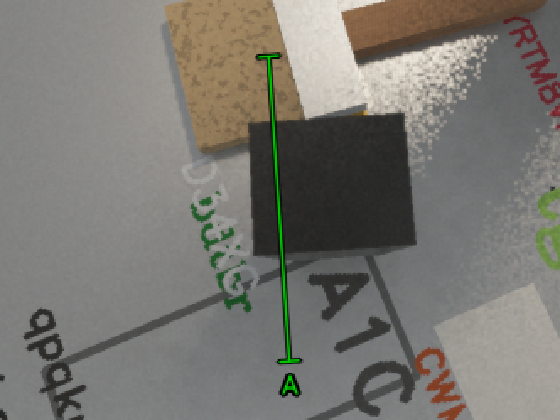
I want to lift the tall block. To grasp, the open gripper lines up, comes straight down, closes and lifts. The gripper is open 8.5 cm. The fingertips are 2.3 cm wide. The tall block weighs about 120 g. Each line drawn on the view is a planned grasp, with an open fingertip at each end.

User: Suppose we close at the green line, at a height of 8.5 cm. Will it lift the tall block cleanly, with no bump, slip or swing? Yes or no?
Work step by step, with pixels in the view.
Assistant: Open fingertips: (268, 56) and (289, 361)
Way in: clear.
The fingers overlap it by 3.5 cm from their tips.
Width at the pads: 2.9 cm
Once gripped, the pads press on it head-on.
Weight: about 120 g
Center of mass: (334, 207), 1.4 cm horizontally from the middle of where it's gripped
The pads can hold that.
Answer: Yes
